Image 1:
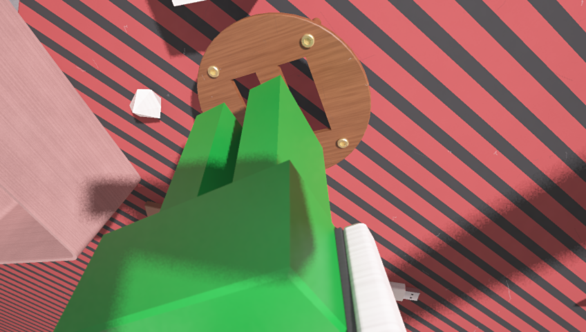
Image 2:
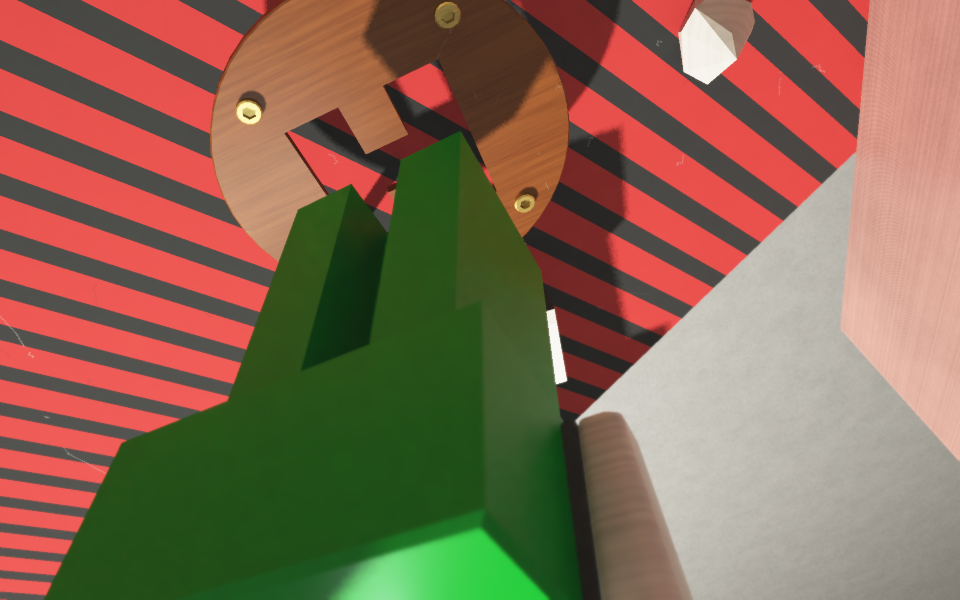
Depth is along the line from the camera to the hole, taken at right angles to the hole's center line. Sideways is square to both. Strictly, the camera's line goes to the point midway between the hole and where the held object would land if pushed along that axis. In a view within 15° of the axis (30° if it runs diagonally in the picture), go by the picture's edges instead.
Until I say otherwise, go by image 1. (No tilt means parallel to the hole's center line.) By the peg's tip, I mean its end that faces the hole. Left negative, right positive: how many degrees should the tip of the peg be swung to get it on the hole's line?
11°

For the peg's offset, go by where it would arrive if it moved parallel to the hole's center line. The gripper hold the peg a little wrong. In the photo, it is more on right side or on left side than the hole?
Left side

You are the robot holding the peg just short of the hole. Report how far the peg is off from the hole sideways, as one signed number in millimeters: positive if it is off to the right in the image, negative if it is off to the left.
-3.3 mm

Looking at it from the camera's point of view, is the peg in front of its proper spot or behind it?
front

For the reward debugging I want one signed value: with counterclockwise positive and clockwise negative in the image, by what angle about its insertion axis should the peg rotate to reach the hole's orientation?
-6°
